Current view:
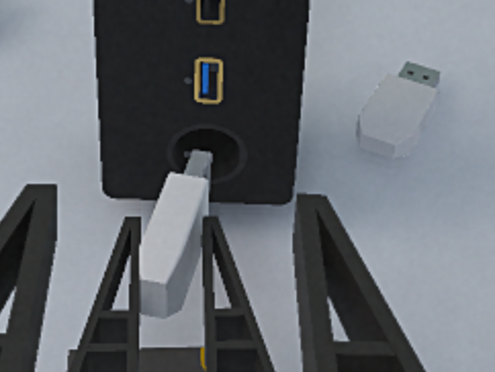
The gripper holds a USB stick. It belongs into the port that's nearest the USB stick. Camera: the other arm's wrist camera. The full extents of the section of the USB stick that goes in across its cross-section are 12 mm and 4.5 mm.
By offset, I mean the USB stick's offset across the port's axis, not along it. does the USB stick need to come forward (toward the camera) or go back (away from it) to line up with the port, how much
back, 2.8 mm
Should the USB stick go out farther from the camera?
Yes
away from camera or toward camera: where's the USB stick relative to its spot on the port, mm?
toward camera, 2.8 mm
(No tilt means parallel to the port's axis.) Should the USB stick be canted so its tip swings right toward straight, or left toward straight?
Left
